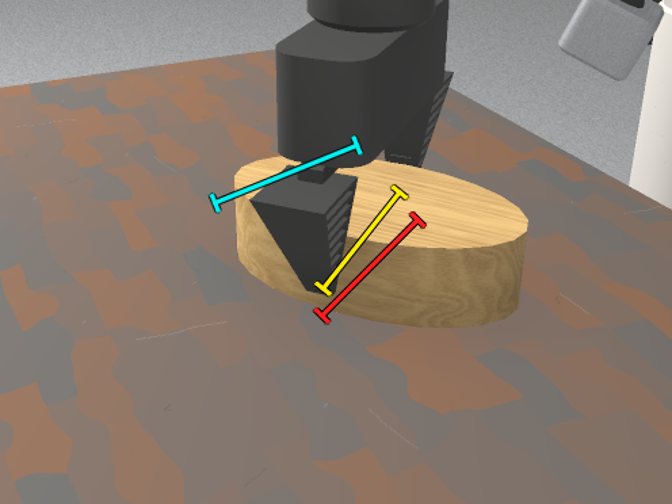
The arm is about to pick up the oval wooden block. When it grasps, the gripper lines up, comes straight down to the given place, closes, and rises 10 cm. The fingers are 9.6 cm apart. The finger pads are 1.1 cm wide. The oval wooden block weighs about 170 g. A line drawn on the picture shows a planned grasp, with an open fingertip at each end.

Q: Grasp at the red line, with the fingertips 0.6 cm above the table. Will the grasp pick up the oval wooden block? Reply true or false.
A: true
